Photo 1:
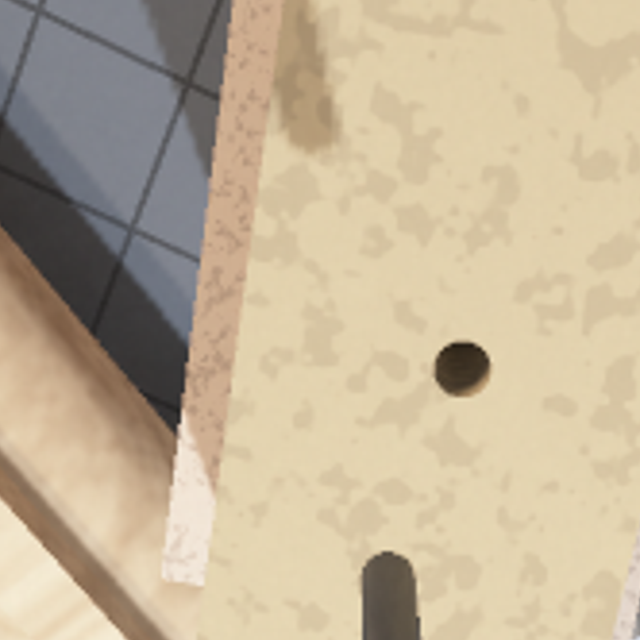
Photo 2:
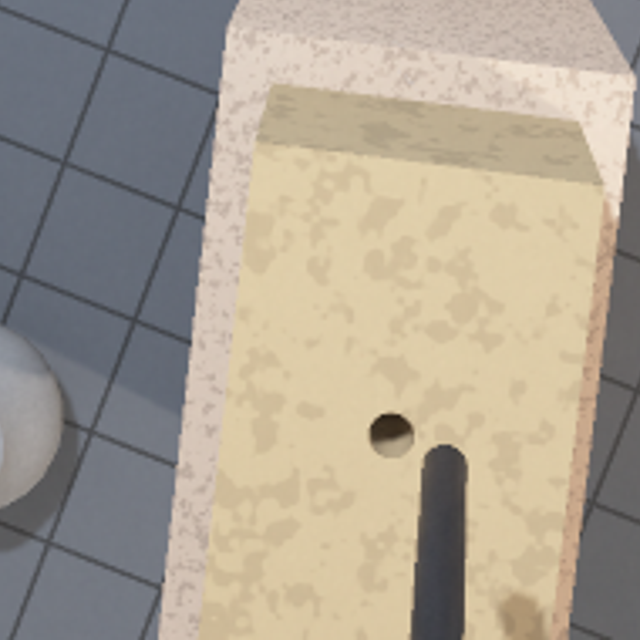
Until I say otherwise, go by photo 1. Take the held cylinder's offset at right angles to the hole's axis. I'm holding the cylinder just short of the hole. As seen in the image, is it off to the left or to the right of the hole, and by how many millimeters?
To the left, 5.0 mm
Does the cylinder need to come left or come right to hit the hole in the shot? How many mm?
Right, 5.0 mm
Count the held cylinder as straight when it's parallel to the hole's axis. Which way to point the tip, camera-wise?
Toward the camera.
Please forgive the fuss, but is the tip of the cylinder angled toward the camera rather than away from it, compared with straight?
No
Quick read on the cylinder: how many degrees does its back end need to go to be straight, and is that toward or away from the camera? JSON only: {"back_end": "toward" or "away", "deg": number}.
{"back_end": "away", "deg": 4}
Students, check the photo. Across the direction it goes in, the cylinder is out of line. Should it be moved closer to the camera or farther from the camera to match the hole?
Closer
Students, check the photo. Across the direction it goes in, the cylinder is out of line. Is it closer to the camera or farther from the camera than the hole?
Farther
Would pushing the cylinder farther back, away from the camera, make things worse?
Yes
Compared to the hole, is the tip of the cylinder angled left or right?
Left.
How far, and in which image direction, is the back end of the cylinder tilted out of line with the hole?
3° to the right
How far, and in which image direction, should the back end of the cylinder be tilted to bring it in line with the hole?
3° to the left
